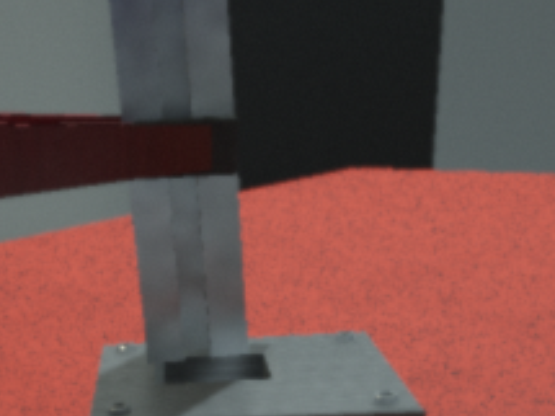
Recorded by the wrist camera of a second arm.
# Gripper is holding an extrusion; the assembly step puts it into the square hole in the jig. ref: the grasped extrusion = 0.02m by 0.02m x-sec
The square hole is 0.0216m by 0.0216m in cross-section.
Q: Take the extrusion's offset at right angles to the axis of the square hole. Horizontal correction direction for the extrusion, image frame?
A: right

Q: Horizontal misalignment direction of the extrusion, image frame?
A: left

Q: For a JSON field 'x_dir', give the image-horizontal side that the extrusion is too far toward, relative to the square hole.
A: left

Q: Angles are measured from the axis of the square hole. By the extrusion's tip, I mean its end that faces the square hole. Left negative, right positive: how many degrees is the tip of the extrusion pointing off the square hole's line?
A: 3°
